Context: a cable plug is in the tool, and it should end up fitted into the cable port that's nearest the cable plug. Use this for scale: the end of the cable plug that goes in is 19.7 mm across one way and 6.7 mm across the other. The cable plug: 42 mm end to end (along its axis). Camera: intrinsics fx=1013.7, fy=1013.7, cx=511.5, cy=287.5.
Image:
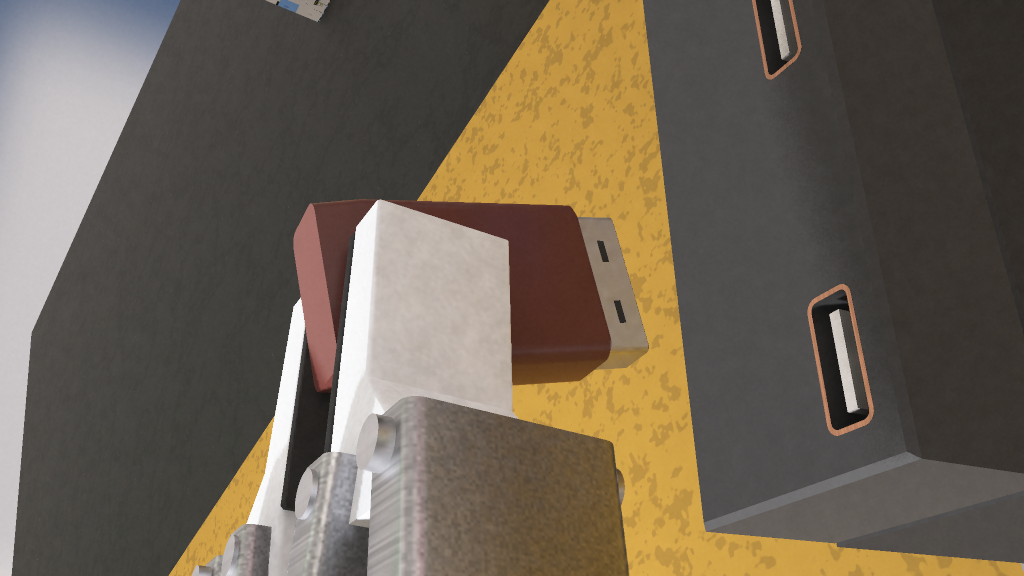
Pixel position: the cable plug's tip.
x=618, y=292

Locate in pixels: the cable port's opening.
x=839, y=358

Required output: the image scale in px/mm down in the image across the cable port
6.7

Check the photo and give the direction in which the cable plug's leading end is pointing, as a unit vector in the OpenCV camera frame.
[0.88, -0.01, 0.47]

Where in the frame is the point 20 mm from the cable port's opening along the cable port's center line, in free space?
x=733, y=338

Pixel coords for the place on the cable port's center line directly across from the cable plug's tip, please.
x=620, y=315

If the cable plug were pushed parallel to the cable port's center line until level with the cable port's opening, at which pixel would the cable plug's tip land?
x=835, y=337

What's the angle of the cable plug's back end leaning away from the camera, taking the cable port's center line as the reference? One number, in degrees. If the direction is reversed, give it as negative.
-3

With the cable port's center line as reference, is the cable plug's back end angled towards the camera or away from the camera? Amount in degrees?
towards, 3 deg

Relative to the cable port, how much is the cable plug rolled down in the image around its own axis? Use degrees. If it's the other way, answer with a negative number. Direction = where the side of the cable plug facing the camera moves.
-2

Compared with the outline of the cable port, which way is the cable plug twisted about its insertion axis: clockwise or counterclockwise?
It's twisted counterclockwise.

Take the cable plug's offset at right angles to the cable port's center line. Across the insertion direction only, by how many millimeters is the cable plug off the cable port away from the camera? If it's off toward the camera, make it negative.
+2 mm

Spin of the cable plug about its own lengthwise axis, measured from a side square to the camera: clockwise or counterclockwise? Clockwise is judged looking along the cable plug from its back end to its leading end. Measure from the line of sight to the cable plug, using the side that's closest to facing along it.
counterclockwise
